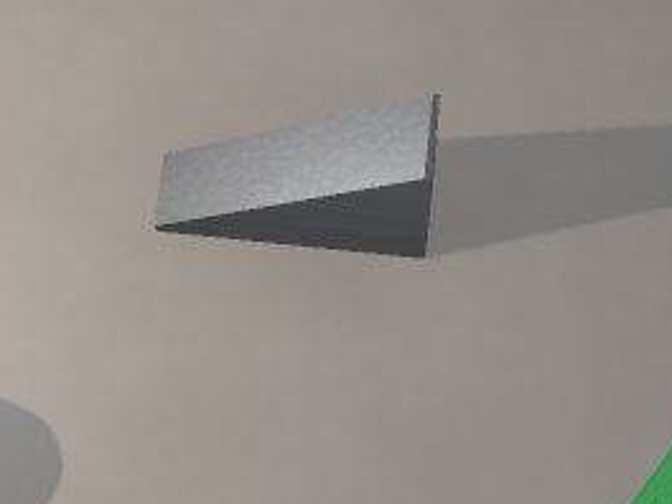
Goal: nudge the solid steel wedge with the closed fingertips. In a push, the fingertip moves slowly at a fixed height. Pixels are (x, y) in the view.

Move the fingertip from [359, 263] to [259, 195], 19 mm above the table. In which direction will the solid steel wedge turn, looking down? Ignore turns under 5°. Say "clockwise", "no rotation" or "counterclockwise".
clockwise
